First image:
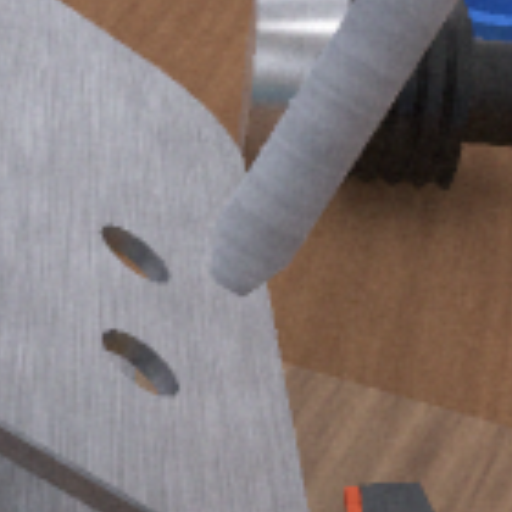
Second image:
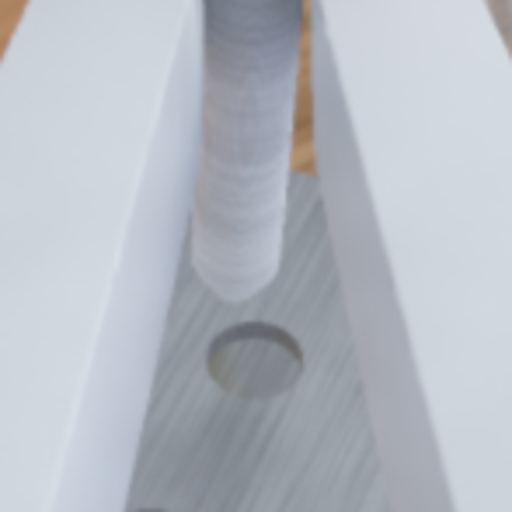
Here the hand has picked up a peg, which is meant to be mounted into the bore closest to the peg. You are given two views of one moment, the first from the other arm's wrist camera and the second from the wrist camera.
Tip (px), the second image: (234, 282)
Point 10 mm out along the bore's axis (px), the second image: (255, 293)
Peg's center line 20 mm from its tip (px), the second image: (241, 167)
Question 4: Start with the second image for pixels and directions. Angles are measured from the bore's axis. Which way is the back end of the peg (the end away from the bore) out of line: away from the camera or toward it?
Toward it
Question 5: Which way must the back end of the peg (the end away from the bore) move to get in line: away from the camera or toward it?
Away from the camera
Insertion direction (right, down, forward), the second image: [0.04, 0.74, 0.67]
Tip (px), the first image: (227, 284)
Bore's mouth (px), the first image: (140, 363)
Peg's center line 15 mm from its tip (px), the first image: (310, 151)
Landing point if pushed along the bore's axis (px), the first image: (155, 368)
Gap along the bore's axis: 11.6 mm
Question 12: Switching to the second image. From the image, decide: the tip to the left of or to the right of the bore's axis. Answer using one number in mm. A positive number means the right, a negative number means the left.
-2.0
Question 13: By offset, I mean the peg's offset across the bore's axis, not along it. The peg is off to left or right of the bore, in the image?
Left
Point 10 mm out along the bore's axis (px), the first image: (202, 289)
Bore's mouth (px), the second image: (254, 360)
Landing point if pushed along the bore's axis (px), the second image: (234, 359)
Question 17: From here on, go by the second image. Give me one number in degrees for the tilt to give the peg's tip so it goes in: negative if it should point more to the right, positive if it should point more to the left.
-2°
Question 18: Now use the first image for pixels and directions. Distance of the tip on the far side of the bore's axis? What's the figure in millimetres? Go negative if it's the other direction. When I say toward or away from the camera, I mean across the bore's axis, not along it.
1.3
